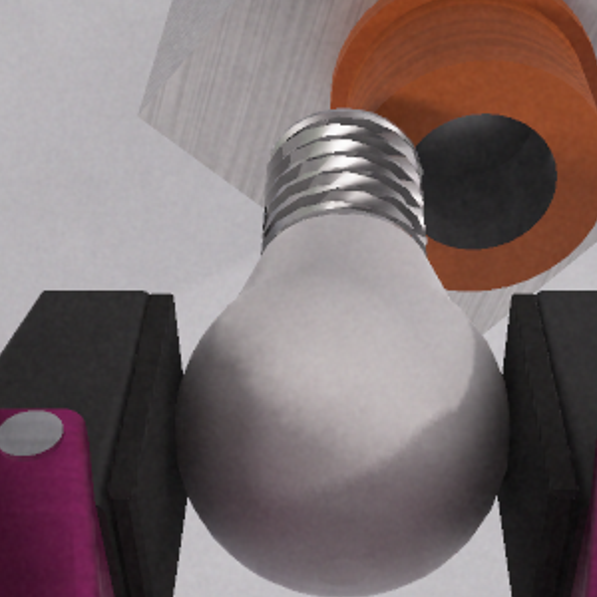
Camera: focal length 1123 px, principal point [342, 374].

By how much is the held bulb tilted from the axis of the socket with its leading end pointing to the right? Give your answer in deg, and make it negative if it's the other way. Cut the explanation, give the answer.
1

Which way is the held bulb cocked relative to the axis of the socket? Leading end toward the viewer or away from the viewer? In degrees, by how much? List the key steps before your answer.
If it were straight, the held bulb would be seen about 30° from end-on
It's seen about 39° from end-on
Its back end leans 39 - 30 = 9° away from the viewer, so its leading end points toward the viewer
Answer: Toward, 9°

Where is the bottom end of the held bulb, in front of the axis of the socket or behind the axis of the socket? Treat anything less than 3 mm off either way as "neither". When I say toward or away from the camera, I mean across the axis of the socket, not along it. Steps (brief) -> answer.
Leading end at [344, 168], socket at [478, 184]
Gap along the axis ≈ 3.4 mm
Pushed straight in, it lands at [344, 152]
Its miss has a component of 46.0 px toward the viewer
Scale that way ≈ 7.89 px/mm
Offset = 46.0 / 7.89 = 5.8 mm
Answer: In front

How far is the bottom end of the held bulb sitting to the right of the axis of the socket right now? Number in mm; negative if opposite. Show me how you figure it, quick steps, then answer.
Leading end at [344, 168], socket at [478, 184]
Gap along the axis ≈ 3.4 mm
Pushed straight in, it lands at [344, 152]
Its miss has a component of 131.1 px to the left
Scale that way ≈ 9.0 px/mm
Offset = 131.1 / 9.0 = 14.6 mm
Answer: -14.6
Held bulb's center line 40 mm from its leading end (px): [342, 470]
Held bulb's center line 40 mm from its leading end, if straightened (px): [344, 418]
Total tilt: 9°
